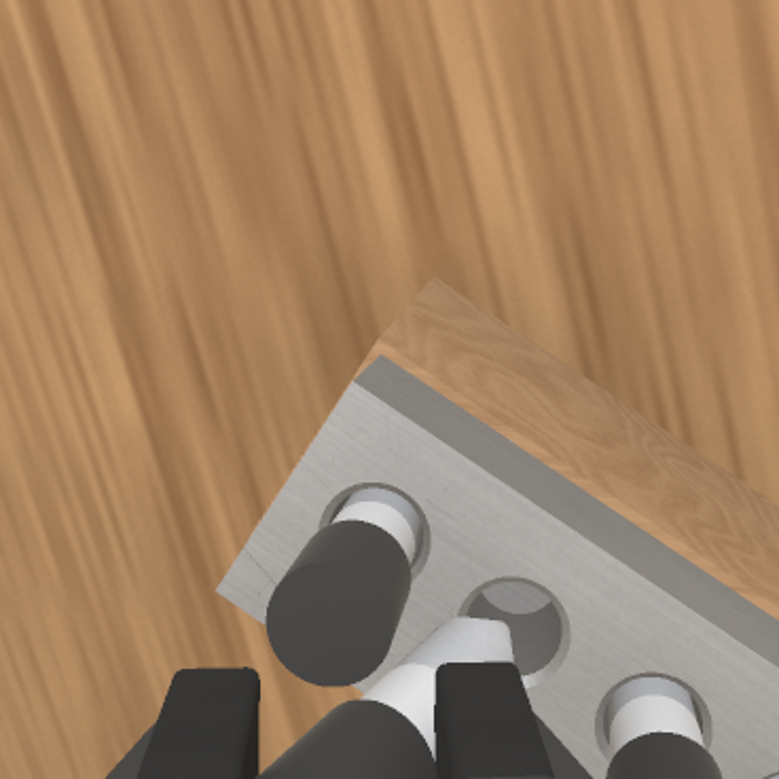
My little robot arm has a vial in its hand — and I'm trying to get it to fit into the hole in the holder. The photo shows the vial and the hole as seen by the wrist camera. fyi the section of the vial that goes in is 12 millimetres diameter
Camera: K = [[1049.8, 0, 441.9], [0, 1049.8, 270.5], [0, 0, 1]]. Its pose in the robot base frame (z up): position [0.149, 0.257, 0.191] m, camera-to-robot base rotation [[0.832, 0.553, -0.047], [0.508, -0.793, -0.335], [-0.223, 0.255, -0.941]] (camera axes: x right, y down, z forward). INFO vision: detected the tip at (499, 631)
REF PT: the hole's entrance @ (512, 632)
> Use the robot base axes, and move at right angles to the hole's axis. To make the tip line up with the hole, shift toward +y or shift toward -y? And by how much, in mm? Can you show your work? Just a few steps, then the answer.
Move to the right ≈ 1.8 mm, along [0.89, 0.45, -0.10]
Move further from the camera ≈ 0.7 mm, along [0.46, -0.87, 0.19]
y: 1.8 × 0.45 + 0.7 × -0.87 = 0.2 mm
So: 0.2 mm +y
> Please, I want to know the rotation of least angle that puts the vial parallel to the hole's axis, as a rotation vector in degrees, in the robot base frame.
[-9, 14, -3]
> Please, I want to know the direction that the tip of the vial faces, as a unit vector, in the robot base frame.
[0.25, -0.06, -0.97]
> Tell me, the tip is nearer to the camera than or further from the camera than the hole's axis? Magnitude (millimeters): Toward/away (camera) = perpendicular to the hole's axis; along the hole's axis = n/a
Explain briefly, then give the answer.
Tip at (499, 631), hole at (512, 632)
Gap along the axis ≈ 1.7 mm
Pushed straight in, it lands at (500, 626)
Its miss has a component of 4.8 px nearer to the camera
Scale that way ≈ 7.06 px/mm
Offset = 4.8 / 7.06 = 0.7 mm
So: 0.7 mm nearer
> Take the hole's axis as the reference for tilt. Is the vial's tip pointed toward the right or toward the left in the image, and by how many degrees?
Toward the right, 17°
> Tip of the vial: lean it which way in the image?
Left
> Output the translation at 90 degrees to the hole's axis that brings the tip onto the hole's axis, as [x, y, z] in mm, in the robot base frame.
[1.9, 0.2, 0.0]
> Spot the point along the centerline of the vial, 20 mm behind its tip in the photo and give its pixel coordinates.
(440, 695)
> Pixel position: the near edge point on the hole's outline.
(517, 585)
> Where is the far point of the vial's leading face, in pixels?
(498, 642)
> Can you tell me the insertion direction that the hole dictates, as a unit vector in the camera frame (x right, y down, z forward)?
[0.11, -0.08, 0.99]
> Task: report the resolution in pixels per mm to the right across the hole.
7.3
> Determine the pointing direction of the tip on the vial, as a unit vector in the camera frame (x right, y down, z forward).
[0.40, -0.06, 0.92]
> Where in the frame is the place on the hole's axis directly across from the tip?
(512, 638)
